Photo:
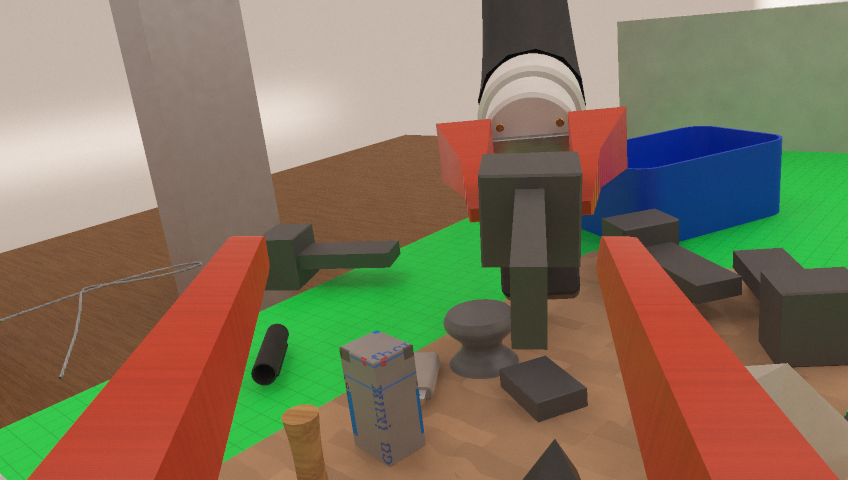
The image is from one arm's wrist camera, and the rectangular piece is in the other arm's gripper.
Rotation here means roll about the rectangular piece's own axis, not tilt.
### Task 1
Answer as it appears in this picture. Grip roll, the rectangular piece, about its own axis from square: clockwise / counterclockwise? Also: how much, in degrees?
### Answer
3° clockwise
